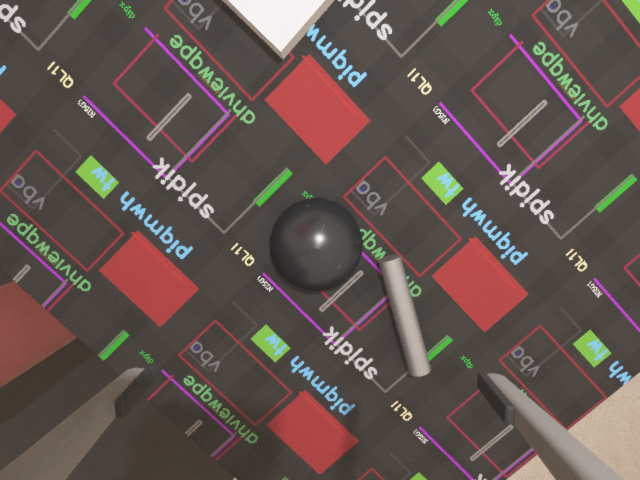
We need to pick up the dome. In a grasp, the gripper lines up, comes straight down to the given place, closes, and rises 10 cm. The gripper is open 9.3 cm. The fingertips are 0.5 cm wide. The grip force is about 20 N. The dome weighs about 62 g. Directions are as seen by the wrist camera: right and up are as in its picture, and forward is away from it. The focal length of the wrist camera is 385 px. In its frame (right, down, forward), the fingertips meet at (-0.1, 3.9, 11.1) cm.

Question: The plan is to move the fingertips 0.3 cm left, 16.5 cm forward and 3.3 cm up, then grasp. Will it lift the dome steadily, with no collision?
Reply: No

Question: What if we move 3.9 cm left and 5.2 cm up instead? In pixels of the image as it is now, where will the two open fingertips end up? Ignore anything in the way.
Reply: (17, 192) and (340, 198)

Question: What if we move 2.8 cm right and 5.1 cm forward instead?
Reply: (273, 332) and (495, 335)
